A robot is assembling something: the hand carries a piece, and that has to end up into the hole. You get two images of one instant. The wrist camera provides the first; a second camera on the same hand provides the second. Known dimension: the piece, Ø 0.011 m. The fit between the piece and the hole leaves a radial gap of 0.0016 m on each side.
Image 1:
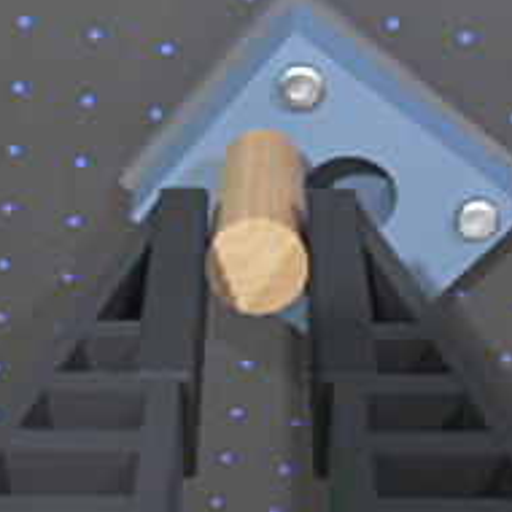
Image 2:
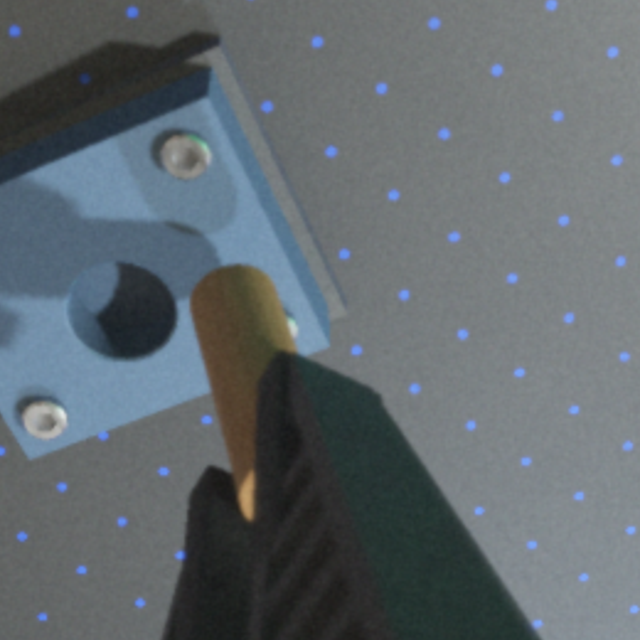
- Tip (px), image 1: x=261, y=168
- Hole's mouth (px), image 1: x=347, y=201
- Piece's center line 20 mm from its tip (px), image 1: x=258, y=216
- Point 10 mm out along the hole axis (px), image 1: x=351, y=238
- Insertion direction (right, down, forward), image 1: [0.00, -0.56, 0.83]
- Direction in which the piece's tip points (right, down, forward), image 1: [0.01, -0.36, 0.93]
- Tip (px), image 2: x=233, y=302
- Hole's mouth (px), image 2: x=121, y=312
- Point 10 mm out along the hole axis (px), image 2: x=113, y=351
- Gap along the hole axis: 0.009 m
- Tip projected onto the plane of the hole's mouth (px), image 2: x=235, y=269
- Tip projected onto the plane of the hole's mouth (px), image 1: x=261, y=137
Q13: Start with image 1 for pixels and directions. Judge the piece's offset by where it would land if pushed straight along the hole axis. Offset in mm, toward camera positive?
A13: 11 mm
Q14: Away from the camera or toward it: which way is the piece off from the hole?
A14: toward
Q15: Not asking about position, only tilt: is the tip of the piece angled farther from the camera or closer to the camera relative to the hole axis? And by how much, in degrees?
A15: 13° farther
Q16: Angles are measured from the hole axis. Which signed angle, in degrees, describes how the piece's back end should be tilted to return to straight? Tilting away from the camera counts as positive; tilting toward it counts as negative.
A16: +13°
